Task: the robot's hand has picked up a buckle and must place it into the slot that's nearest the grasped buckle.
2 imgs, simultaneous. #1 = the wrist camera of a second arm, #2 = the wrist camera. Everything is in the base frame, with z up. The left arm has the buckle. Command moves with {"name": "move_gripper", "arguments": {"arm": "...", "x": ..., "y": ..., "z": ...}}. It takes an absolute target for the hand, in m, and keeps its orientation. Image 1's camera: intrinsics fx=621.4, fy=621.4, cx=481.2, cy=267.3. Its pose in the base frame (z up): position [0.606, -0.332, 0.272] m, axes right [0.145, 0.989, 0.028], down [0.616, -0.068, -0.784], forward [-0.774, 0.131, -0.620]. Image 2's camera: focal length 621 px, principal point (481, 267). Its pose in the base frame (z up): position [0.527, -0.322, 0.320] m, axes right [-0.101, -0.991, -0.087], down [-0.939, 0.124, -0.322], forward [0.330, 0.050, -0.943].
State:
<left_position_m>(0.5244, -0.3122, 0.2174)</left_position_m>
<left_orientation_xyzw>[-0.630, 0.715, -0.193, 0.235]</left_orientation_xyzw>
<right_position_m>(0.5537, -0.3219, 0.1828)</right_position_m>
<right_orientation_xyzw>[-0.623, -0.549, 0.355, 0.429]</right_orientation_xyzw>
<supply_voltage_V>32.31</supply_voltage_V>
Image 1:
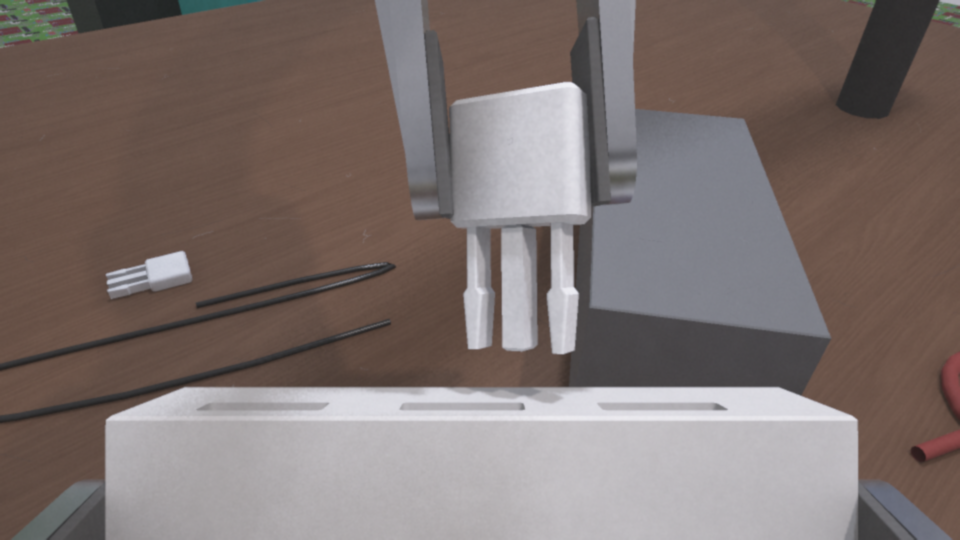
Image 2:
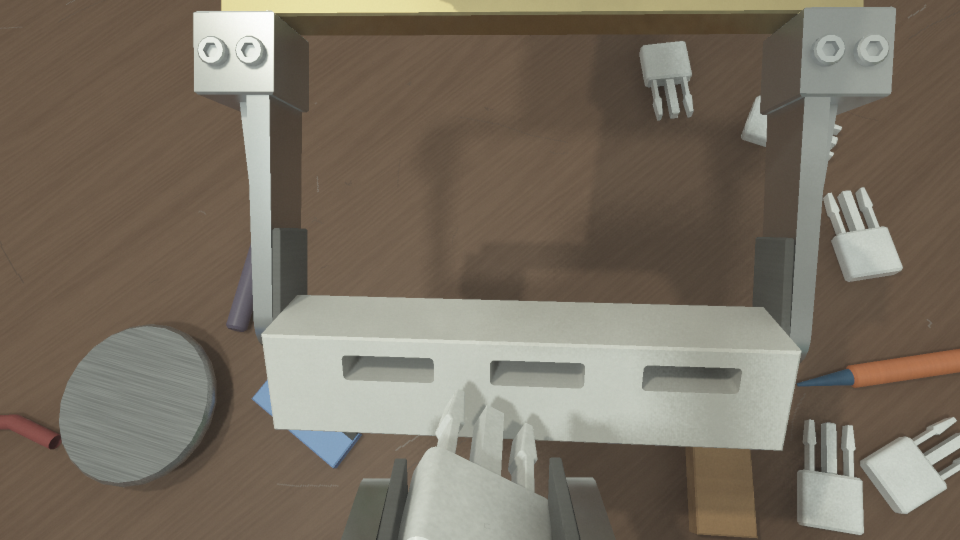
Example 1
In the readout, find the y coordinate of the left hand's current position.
-0.3122 m
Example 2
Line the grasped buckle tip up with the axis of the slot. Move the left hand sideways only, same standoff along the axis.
{"name": "move_gripper", "arguments": {"arm": "left", "x": 0.5270, "y": -0.3217, "z": 0.2203}}
